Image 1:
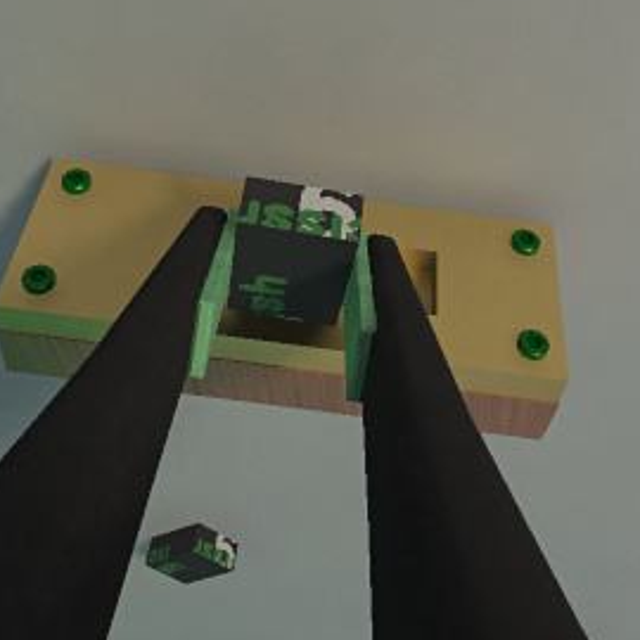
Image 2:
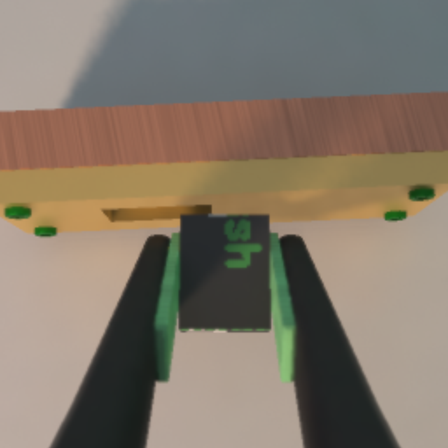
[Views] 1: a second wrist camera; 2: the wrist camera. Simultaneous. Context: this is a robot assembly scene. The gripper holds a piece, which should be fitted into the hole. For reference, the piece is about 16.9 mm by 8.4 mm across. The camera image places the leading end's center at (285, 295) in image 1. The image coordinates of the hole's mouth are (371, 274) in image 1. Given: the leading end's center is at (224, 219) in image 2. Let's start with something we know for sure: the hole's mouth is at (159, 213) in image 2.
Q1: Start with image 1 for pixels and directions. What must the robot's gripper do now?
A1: Tilt the piece's rear end 3 degrees left and 2 degrees to the far side, pivoting on its leading end. Shift the piece 13 mm right and 10 mm to the far side. Then push it straight in.
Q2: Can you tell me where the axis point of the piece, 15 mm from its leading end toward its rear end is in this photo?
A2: (296, 236)
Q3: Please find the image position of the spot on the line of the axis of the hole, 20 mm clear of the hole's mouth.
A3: (389, 192)
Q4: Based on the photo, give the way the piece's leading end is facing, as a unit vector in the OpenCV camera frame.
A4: [-0.15, 0.65, 0.75]
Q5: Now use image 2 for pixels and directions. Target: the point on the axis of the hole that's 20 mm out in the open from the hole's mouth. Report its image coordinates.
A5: (161, 309)
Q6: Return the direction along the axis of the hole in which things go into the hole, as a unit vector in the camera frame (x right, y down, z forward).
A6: [-0.05, -0.98, 0.19]
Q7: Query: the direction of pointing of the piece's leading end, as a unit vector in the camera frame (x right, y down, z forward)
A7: [0.00, -0.97, 0.23]
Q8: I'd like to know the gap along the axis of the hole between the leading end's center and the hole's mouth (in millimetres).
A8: 4 mm
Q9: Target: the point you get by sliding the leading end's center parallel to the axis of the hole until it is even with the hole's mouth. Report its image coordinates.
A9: (224, 201)
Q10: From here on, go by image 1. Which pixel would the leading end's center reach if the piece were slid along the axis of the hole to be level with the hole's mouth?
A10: (283, 309)
